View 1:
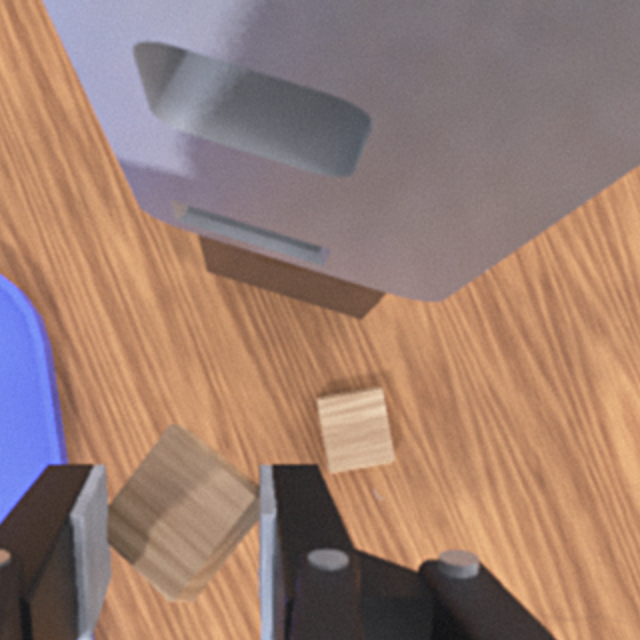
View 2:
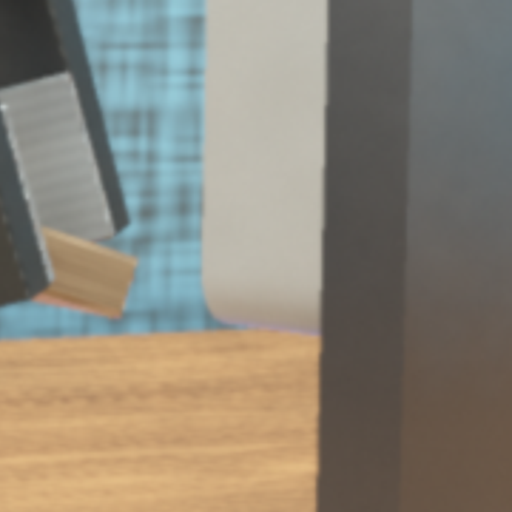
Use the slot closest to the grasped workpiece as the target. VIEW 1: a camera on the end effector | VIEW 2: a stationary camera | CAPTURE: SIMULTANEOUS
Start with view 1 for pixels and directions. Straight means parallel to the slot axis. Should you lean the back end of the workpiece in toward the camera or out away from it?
toward
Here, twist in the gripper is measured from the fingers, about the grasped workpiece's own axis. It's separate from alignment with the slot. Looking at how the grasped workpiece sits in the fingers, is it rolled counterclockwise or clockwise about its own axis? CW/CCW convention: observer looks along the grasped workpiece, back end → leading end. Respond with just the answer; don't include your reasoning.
Counterclockwise
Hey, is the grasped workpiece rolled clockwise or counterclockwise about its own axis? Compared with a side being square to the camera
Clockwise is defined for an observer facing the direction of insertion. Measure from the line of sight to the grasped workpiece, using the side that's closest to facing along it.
Counterclockwise
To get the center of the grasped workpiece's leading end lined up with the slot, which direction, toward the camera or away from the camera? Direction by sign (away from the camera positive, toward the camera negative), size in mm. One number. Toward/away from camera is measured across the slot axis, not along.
-12.4
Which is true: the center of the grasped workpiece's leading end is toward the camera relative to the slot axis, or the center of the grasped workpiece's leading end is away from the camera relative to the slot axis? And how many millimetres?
12.4 mm away
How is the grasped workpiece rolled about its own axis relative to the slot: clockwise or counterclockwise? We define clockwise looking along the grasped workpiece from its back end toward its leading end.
Counterclockwise
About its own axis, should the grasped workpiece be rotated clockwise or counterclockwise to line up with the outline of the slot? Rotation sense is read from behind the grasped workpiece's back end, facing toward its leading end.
Clockwise
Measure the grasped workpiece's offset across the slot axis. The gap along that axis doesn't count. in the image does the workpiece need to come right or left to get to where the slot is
left
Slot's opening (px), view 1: (250, 234)
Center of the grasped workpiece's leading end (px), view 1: (224, 459)
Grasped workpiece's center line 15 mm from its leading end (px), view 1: (168, 531)
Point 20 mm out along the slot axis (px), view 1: (210, 365)
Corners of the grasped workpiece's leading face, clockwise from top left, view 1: (179, 424), (194, 431), (269, 494), (256, 489)
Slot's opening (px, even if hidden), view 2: (332, 190)
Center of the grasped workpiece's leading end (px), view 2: (75, 270)
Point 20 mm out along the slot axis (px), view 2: (191, 174)
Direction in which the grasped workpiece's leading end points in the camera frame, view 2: [0.74, 0.01, -0.68]
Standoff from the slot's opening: 33.0 mm
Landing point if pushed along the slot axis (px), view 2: (307, 300)
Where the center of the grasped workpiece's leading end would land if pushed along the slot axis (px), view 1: (284, 262)
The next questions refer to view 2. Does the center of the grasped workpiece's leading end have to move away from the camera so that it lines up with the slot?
Yes
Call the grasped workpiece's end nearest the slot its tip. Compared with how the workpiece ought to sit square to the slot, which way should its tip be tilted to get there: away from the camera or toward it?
Away from the camera
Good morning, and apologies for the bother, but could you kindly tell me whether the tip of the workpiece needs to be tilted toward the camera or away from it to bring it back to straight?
Away
